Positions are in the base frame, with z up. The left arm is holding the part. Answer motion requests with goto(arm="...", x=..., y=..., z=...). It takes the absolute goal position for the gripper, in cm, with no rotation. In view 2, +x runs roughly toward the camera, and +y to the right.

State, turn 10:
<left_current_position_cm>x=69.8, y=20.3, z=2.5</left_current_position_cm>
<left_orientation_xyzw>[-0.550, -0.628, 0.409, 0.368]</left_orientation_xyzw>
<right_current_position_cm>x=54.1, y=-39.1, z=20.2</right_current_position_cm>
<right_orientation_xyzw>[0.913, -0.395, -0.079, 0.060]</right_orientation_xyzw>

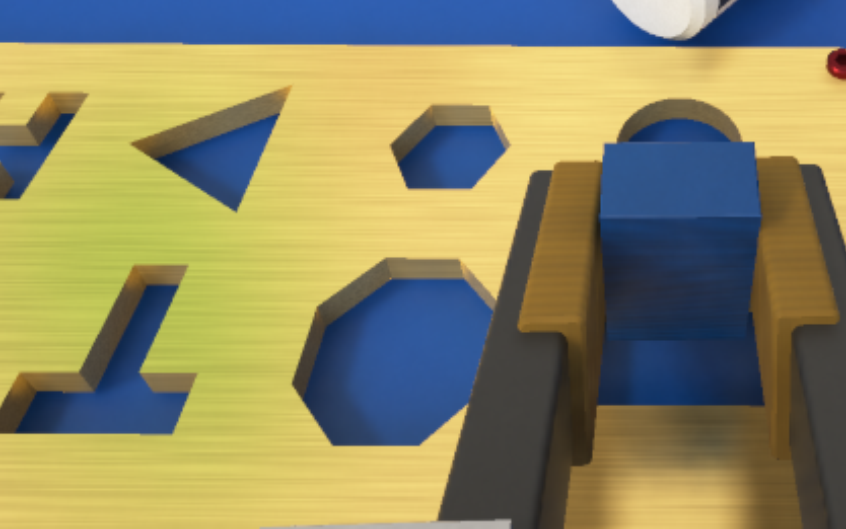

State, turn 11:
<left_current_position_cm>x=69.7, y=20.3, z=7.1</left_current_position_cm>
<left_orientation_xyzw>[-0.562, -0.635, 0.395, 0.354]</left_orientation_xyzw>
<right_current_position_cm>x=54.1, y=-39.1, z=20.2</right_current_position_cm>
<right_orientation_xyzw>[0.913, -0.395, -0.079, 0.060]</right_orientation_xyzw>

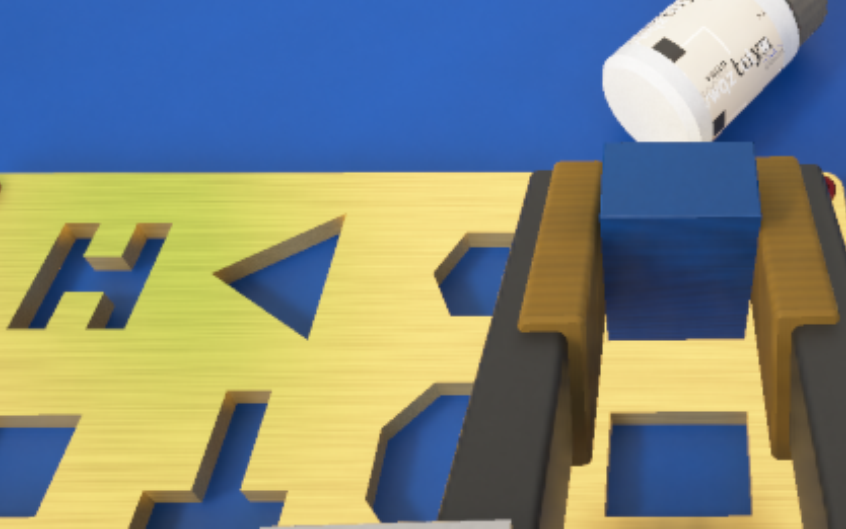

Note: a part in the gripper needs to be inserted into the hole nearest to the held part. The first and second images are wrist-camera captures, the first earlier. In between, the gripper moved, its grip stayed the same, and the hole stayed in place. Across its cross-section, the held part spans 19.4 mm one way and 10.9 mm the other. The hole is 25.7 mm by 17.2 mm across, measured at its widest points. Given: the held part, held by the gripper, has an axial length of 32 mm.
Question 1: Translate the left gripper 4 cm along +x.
goto(arm="left", x=73.7, y=20.3, z=7.1)
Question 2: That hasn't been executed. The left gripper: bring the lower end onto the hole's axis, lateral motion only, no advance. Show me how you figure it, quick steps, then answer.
Now at x=69.7, y=20.3, z=7.1
Move by x=0.3, y=0.1, z=0.0
x: 69.7 + 0.3 = 70.0
y: 20.3 + 0.1 = 20.4
z: 7.1 + 0.0 = 7.1
Answer: goto(arm="left", x=70.0, y=20.4, z=7.1)
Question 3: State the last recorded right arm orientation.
[0.913, -0.395, -0.079, 0.060]
